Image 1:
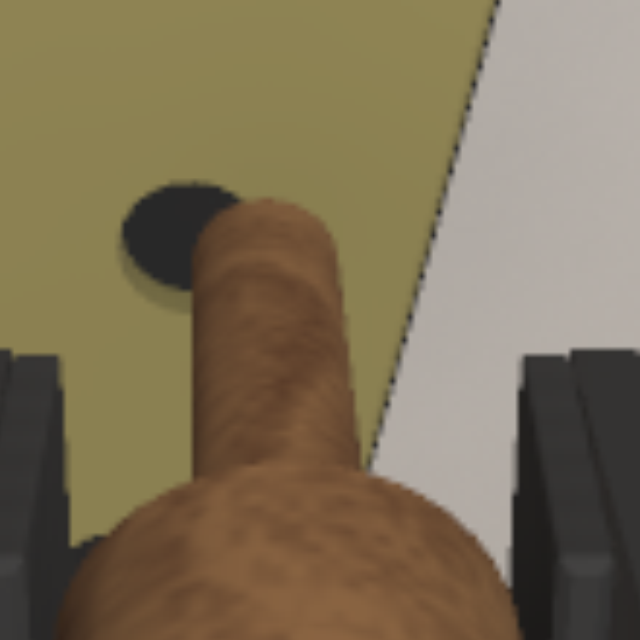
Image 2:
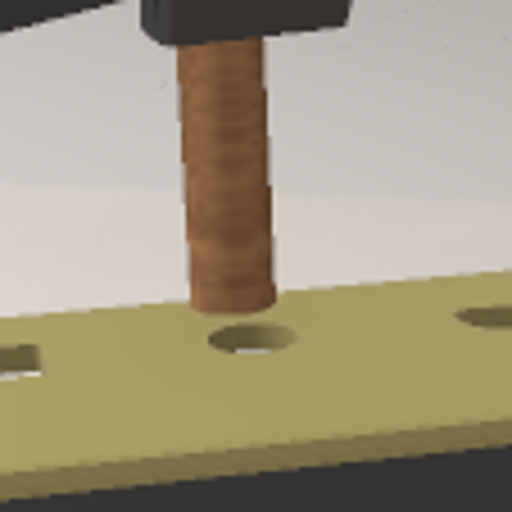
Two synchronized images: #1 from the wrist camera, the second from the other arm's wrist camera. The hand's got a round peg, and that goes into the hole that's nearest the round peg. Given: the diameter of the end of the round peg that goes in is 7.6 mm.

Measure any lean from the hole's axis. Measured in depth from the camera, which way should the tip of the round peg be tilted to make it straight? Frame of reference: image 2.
Away from the camera

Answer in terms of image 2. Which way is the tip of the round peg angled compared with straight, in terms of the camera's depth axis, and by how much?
Toward the camera, 1.8°

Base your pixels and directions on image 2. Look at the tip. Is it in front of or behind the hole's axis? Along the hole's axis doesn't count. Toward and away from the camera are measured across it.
behind
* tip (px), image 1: [265, 264]
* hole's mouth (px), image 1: [192, 249]
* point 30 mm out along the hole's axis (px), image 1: [164, 581]
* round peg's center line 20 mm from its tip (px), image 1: [276, 473]
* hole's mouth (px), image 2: [253, 338]
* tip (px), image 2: [233, 303]
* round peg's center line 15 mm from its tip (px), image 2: [224, 137]
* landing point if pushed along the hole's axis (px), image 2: [234, 325]
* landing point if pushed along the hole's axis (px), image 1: [265, 246]
